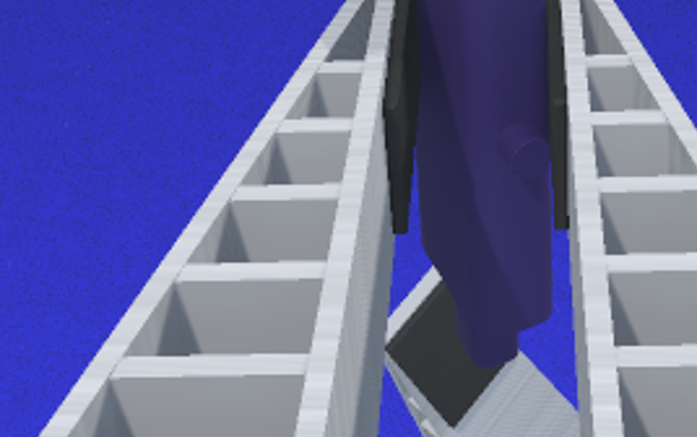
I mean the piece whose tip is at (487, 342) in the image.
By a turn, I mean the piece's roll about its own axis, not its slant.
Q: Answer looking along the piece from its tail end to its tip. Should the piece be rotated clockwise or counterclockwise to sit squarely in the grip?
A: clockwise
